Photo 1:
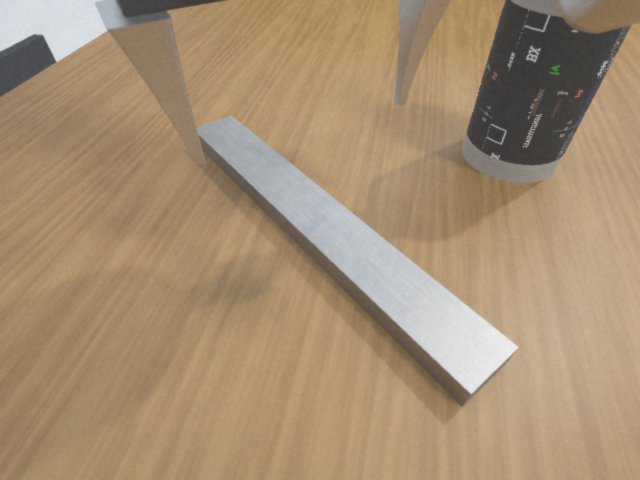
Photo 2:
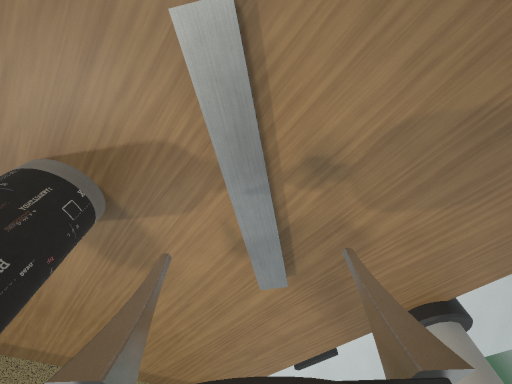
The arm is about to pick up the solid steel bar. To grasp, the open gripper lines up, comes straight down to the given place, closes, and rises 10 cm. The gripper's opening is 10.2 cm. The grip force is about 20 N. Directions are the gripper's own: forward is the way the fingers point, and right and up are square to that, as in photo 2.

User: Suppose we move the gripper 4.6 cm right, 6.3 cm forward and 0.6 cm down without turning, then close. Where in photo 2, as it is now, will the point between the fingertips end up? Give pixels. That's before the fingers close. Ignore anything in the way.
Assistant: [310, 195]

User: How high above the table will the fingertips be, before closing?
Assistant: 0.8 cm

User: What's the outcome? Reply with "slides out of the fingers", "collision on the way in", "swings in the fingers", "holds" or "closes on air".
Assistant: collision on the way in

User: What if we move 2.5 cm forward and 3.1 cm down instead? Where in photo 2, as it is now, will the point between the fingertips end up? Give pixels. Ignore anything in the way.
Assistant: [257, 253]

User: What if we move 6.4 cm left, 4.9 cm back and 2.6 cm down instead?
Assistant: [124, 377]

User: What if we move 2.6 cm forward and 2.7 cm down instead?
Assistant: [257, 249]

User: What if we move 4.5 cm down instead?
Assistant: [258, 294]
